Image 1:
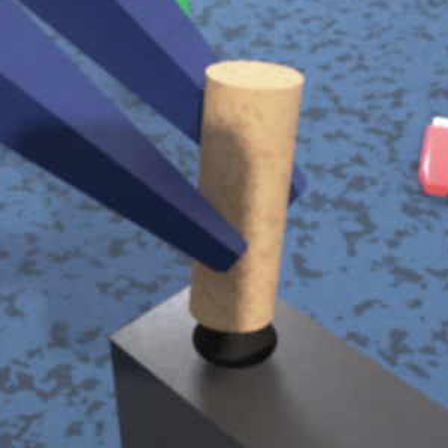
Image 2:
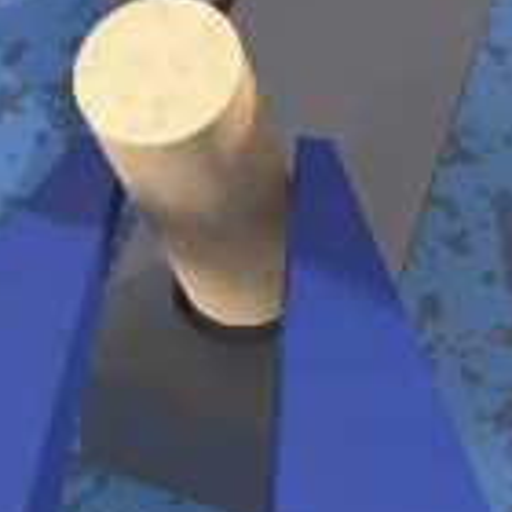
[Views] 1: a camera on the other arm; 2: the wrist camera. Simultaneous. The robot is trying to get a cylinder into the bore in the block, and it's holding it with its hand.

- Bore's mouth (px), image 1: x=234, y=337
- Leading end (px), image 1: x=230, y=310
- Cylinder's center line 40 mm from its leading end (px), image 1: x=250, y=111
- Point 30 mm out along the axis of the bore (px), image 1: x=238, y=219
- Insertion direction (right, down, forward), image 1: [0.02, 0.72, 0.69]
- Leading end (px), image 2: x=247, y=261
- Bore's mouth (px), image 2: x=241, y=283
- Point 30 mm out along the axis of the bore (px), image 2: x=254, y=164
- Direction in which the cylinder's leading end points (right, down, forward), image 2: [0.14, 0.52, 0.84]
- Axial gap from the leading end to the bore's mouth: 7.7 mm
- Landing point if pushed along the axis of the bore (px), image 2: x=244, y=289
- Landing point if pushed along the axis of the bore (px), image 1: x=230, y=337
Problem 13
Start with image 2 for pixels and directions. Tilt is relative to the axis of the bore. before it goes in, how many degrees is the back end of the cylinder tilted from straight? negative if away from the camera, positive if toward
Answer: +4°
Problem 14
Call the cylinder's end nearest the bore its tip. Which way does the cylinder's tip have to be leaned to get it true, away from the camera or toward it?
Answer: Toward
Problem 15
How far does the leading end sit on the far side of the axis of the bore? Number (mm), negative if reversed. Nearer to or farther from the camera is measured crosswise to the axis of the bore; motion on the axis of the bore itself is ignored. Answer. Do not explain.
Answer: -0.8
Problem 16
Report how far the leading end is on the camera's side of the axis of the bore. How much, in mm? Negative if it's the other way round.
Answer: 0.8
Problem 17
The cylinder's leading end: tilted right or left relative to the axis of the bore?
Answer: Right
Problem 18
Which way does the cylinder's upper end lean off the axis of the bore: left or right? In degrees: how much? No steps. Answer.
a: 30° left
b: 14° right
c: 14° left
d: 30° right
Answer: c
